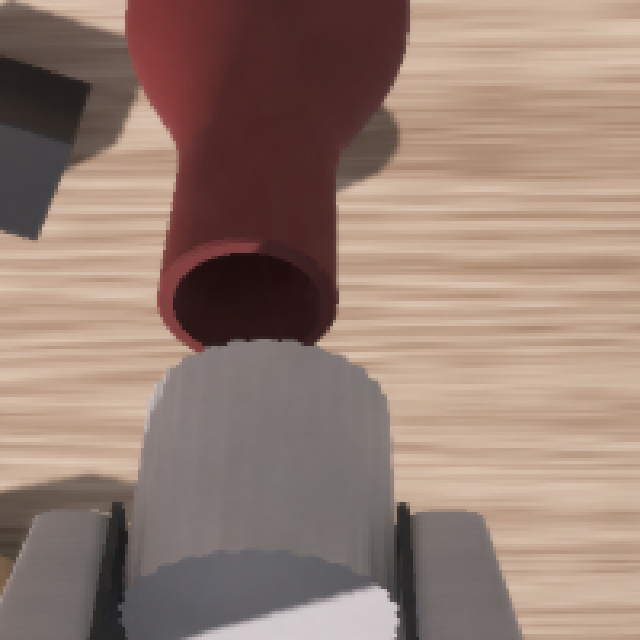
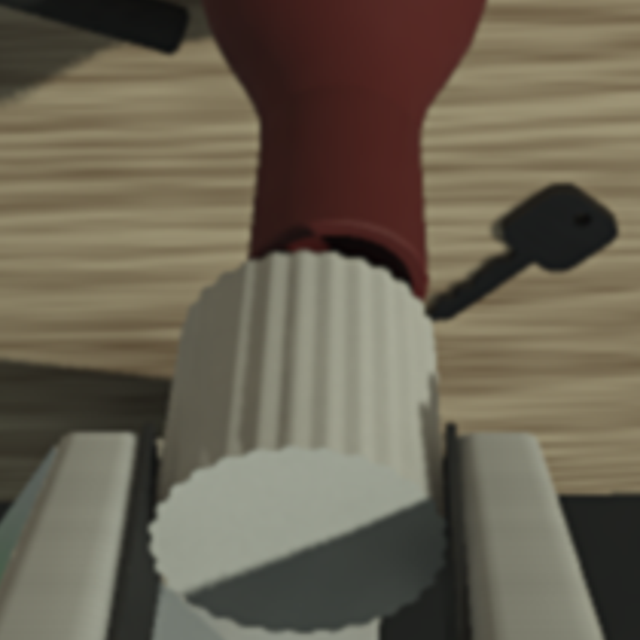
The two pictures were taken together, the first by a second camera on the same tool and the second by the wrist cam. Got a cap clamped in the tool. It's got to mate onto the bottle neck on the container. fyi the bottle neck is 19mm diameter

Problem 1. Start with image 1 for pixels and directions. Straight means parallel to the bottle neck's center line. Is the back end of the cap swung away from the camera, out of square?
Yes
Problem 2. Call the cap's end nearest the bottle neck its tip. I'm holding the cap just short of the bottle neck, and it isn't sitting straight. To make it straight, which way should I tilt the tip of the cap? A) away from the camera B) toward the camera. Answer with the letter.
A
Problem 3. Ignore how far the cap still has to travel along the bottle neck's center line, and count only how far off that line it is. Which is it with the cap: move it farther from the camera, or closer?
Move it closer to the camera, 4 mm.
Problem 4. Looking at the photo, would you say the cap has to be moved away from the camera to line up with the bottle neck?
No
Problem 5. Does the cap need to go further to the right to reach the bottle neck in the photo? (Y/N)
N
